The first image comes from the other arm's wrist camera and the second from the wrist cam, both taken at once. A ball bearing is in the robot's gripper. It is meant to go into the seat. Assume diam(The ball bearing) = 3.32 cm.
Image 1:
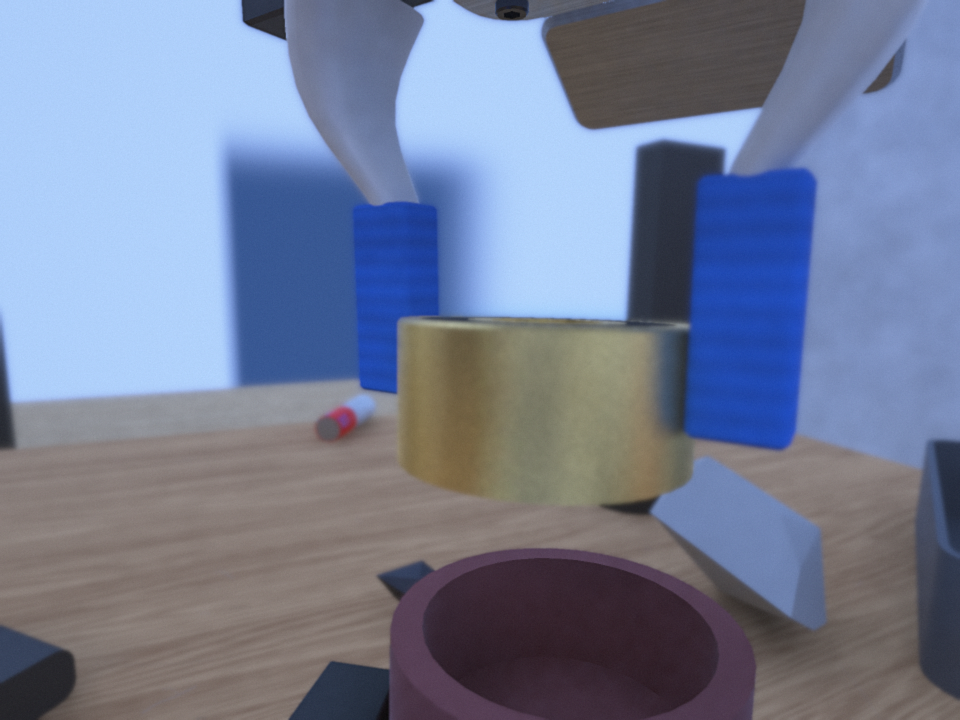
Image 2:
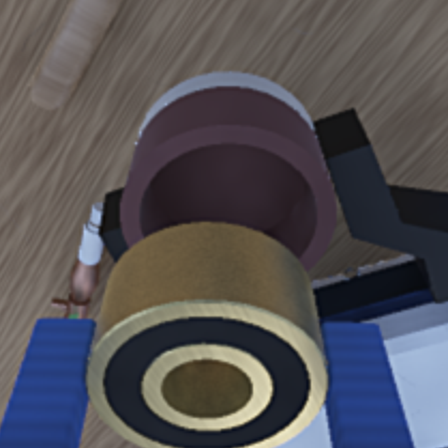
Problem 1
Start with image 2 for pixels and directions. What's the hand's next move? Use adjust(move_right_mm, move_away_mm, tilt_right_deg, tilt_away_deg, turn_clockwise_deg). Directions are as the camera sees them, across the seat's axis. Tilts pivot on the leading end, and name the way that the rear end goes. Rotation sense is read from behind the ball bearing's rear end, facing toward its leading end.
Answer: adjust(3.2, -1.5, 0, 0, 0)
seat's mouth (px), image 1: (565, 620)
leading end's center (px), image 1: (541, 455)
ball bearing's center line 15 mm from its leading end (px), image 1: (546, 325)
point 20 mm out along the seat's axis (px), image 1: (572, 456)
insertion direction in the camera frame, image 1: [-0.02, 0.99, 0.11]
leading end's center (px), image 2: (209, 305)
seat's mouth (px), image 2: (228, 221)
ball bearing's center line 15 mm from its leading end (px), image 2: (207, 386)
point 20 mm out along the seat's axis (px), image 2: (229, 298)
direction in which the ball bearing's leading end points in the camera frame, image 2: [0.00, -0.50, 0.86]
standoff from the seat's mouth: 20.0 mm
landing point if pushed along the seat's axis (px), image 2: (211, 227)
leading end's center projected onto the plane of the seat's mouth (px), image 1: (535, 618)
